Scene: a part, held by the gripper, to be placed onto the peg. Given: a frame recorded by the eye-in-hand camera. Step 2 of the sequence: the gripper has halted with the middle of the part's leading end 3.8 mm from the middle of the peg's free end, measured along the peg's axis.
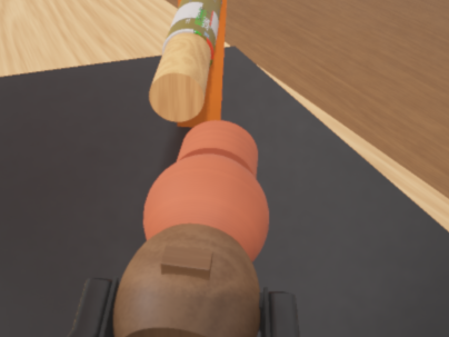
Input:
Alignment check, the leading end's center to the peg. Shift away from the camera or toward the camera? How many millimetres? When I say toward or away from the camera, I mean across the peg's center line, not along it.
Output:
18.2 mm toward
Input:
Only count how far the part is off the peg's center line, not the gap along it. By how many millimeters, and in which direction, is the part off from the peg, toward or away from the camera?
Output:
18.2 mm away from the camera
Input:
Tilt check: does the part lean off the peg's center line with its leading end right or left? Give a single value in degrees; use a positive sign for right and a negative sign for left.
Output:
+4
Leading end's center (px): (219, 153)
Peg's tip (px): (176, 97)
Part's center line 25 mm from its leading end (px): (211, 193)
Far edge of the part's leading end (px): (214, 183)
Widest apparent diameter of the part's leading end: 76 px
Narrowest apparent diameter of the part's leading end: 63 px
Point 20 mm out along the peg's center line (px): (169, 126)
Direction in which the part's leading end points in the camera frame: [0.04, -0.39, 0.92]
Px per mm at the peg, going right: 2.8
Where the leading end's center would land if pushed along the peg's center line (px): (220, 147)
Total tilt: 4°
